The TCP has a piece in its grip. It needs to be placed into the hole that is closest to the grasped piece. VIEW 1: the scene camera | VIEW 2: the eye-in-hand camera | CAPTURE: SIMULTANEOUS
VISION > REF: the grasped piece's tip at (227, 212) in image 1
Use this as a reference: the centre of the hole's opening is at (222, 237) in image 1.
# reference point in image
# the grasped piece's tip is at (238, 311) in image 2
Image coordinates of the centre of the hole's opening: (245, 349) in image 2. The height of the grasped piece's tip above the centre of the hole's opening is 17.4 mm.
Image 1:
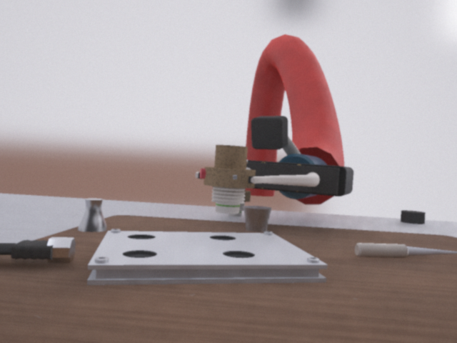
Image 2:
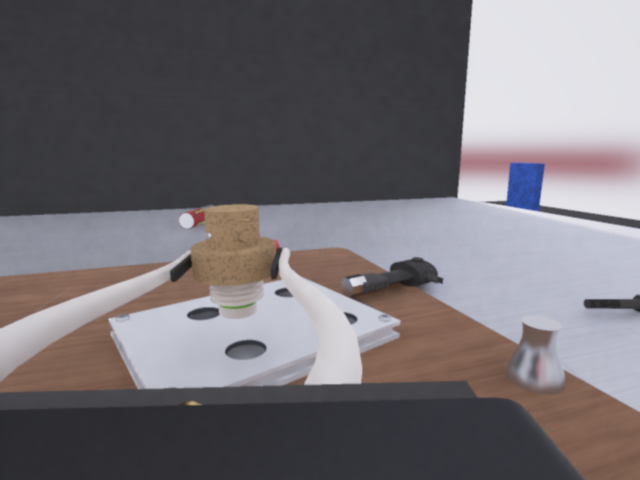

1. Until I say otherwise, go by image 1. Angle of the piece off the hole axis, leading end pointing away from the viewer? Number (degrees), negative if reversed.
0

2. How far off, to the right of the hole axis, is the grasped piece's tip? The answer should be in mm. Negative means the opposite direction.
2

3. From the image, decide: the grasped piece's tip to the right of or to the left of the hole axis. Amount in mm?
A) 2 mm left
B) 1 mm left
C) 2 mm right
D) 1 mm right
C
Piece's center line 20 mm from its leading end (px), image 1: (229, 182)
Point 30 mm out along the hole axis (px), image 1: (224, 193)
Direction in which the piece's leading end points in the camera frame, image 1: [-0.07, 1.00, 0.02]
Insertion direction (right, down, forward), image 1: [-0.05, 1.00, 0.02]
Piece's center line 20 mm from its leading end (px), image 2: (235, 266)
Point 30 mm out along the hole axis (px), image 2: (243, 283)
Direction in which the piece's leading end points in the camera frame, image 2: [0.02, 0.98, 0.21]
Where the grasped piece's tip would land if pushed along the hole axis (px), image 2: (240, 349)
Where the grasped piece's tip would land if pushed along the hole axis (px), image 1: (225, 238)
